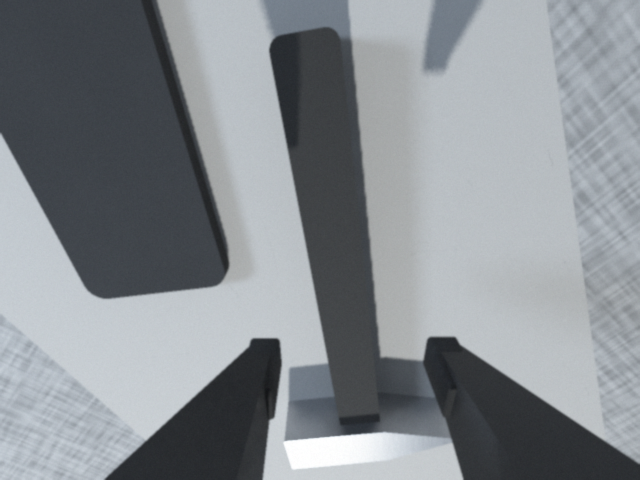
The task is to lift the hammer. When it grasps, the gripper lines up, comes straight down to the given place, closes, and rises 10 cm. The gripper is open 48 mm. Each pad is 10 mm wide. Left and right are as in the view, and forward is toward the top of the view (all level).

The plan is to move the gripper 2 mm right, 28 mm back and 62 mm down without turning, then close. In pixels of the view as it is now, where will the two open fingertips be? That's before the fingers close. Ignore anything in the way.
(299, 305) and (386, 304)

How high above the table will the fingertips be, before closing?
10 mm

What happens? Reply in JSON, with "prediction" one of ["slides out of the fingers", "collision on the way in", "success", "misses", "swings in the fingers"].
{"prediction": "swings in the fingers"}
